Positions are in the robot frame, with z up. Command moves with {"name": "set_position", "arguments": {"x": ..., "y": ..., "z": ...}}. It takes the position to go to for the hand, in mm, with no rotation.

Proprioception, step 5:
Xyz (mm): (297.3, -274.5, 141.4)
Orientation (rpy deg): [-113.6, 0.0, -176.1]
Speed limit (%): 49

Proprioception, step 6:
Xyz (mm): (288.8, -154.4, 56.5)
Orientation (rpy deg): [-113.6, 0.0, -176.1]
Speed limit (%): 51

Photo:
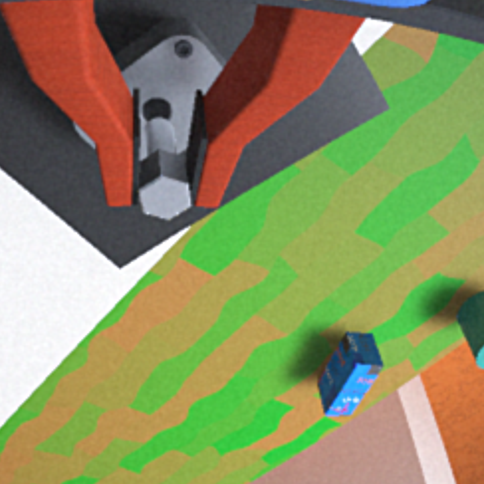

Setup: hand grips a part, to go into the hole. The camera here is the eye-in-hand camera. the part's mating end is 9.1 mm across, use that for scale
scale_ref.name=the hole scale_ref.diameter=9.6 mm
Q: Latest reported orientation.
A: [-113.6, 0.0, -176.1]

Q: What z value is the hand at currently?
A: 56.5 mm

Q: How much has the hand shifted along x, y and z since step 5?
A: (-8.5, 120.1, -84.9)
